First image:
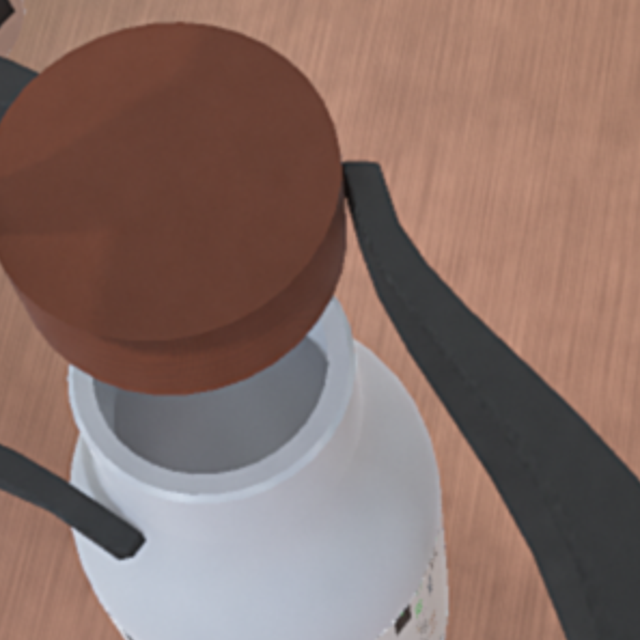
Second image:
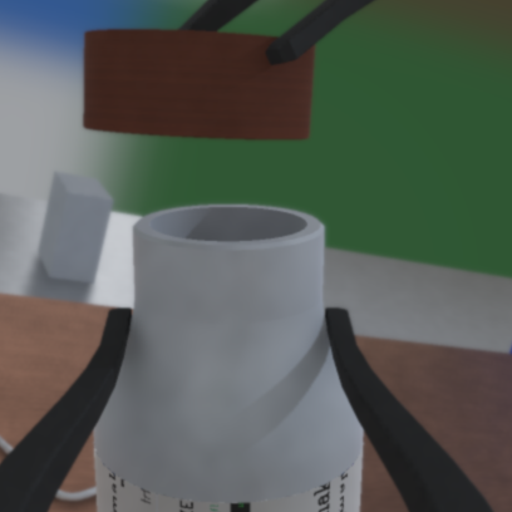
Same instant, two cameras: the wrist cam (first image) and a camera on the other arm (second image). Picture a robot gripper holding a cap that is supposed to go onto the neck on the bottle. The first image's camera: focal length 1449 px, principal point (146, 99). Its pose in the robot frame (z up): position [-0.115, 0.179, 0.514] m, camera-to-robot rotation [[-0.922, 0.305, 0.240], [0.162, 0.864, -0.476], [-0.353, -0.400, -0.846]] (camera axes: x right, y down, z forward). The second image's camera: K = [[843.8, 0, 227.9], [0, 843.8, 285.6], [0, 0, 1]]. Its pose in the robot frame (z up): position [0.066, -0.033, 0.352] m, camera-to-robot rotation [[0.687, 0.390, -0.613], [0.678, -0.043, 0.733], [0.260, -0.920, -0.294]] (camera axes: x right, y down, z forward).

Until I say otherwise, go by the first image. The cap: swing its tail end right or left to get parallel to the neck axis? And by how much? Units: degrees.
0°

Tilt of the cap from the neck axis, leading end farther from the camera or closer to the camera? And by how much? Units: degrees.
5° farther

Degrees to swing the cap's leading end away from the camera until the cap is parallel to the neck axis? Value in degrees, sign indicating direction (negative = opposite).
-5

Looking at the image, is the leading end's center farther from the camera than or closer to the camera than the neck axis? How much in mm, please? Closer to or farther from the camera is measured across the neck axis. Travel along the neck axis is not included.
9.2 mm farther

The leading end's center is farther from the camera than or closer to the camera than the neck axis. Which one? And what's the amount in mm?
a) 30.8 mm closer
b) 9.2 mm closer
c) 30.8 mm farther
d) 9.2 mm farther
d
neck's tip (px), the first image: (208, 360)
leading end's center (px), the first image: (178, 236)
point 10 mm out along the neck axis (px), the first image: (198, 329)
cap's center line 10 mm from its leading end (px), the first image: (168, 203)
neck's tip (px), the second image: (228, 222)
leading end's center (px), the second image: (197, 132)
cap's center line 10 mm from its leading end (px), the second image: (198, 85)
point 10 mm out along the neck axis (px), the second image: (228, 179)
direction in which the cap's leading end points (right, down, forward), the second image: [-0.05, 0.98, 0.22]
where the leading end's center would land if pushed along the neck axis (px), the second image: (198, 228)
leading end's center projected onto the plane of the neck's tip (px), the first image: (201, 307)

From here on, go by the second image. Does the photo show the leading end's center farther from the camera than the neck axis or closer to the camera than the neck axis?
closer

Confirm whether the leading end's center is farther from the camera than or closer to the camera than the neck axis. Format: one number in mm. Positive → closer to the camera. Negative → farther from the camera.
+6.4

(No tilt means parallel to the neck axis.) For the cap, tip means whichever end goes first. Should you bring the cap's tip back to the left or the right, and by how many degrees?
The right, 3°

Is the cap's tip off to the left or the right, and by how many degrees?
The left, 3°
